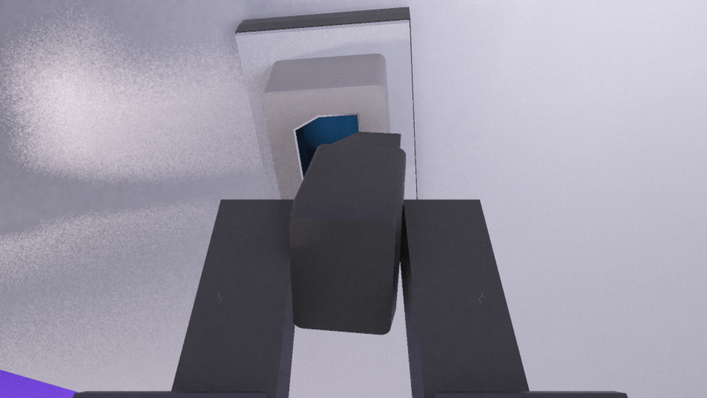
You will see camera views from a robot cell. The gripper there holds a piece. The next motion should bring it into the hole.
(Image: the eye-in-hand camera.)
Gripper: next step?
Swing the piece's rear end 5° right and 10° away from the camera, pivoting on its tip. Roll it 5° counterclockwise, as seen from its rear end. Move the piece 0.81 cm left and 0.56 cm away from the camera. Then push it straight in.

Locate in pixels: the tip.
[365, 175]

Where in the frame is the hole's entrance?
[330, 154]

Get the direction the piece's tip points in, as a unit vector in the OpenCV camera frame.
[0.11, -0.44, 0.89]

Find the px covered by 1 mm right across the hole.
4.3

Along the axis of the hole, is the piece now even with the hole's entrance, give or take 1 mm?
No

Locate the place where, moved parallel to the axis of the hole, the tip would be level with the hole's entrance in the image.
[366, 137]

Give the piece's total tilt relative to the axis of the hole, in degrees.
11°
